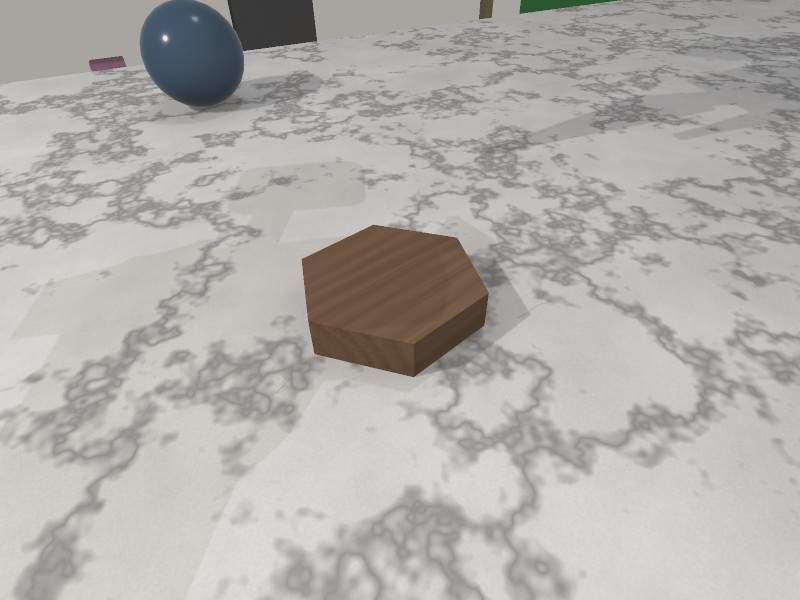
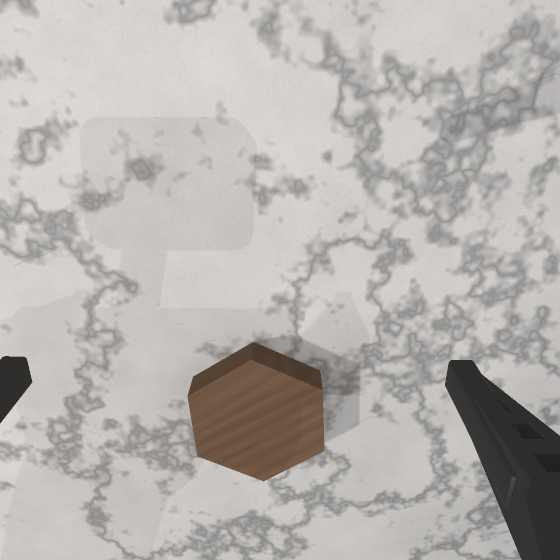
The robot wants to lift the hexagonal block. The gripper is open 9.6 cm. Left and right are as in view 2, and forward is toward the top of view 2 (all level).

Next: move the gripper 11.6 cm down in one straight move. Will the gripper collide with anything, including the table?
Yes.

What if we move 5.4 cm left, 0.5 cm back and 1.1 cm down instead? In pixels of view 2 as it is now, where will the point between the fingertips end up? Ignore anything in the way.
(29, 362)

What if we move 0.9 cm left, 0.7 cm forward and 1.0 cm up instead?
(188, 370)
